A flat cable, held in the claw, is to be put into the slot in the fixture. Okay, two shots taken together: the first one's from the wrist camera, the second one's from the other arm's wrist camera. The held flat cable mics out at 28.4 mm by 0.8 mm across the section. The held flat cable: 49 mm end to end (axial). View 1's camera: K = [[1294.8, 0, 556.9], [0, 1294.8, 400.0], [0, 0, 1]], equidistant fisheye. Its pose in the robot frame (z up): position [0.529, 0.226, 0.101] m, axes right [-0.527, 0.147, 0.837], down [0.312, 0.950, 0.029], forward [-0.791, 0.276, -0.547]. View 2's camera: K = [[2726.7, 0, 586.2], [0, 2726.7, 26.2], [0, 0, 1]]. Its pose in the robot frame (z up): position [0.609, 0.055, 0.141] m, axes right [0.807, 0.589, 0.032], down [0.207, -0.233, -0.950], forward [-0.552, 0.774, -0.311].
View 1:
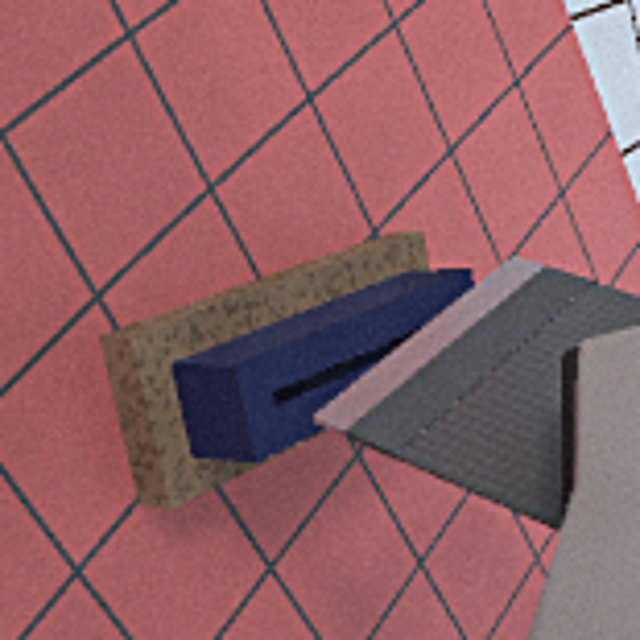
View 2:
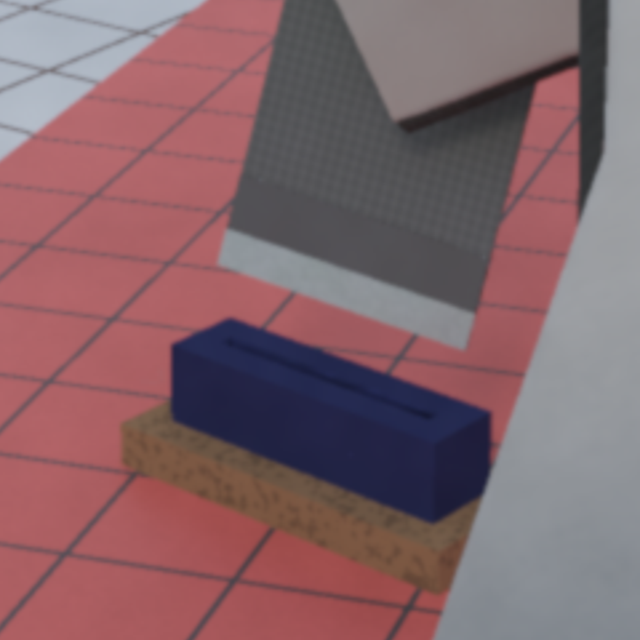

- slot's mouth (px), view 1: (373, 356)
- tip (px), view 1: (420, 333)
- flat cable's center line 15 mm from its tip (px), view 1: (547, 381)
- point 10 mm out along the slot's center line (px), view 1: (451, 357)
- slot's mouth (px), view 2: (327, 377)
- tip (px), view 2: (340, 306)
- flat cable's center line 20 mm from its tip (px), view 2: (388, 122)
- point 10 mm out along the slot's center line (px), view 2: (327, 290)
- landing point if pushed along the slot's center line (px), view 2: (340, 402)
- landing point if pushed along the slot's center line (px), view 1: (333, 334)

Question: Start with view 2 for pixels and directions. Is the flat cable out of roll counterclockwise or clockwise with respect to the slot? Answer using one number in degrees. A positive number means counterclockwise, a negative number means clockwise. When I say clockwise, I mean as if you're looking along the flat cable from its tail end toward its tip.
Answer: 17

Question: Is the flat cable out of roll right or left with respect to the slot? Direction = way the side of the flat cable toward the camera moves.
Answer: right

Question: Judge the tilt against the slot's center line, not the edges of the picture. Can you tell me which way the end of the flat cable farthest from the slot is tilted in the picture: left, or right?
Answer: Right

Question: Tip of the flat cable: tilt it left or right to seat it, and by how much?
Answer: Right by 14°

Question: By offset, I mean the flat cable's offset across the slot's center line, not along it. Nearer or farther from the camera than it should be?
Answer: nearer

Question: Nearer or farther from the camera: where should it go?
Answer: farther

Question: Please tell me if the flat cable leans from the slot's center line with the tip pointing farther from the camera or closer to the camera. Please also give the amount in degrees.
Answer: closer, 8 degrees

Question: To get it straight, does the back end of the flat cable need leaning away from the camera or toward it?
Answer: Toward the camera
